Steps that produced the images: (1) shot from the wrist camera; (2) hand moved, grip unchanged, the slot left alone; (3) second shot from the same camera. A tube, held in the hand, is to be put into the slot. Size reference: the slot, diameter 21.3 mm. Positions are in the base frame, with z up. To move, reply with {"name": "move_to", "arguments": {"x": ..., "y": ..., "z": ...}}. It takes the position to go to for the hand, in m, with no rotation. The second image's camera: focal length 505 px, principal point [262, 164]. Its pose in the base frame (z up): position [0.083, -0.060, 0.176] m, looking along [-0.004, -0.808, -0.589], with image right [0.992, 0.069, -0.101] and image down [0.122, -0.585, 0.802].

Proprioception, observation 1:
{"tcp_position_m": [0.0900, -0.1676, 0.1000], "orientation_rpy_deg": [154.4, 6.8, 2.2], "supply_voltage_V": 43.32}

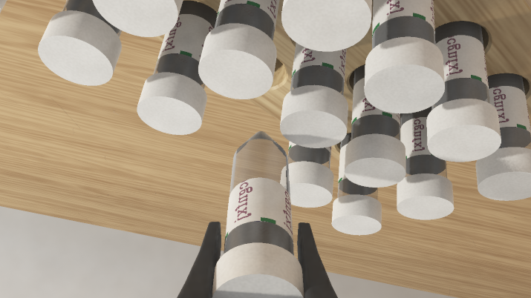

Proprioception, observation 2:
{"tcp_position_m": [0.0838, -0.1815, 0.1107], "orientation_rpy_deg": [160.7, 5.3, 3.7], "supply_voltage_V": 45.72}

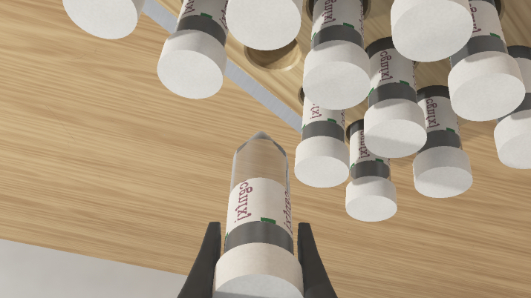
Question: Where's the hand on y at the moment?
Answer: -0.1815 m

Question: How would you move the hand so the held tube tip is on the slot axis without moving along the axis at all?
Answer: {"name": "move_to", "arguments": {"x": 0.0838, "y": -0.1833, "z": 0.1107}}

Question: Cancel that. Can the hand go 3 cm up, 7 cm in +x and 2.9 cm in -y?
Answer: {"name": "move_to", "arguments": {"x": 0.1538, "y": -0.2105, "z": 0.1407}}
